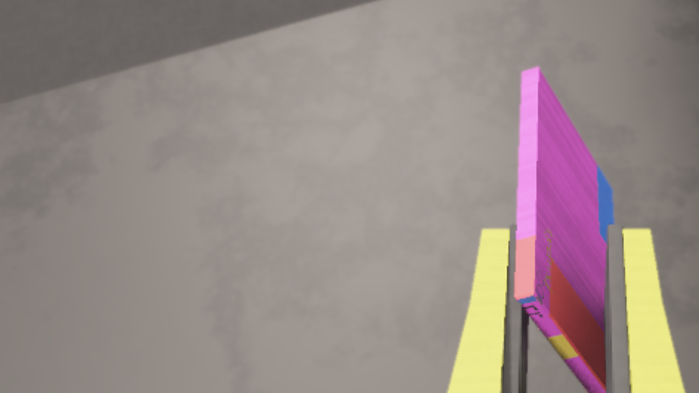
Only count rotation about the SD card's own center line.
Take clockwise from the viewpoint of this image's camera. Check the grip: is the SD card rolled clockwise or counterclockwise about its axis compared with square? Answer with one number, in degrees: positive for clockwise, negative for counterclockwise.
-23
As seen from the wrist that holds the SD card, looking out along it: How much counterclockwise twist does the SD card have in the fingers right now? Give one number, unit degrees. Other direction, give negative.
+23
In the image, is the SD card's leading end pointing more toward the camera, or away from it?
away
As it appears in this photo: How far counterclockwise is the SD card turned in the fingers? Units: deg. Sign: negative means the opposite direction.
+23
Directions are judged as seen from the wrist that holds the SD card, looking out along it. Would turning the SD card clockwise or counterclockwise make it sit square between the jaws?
clockwise
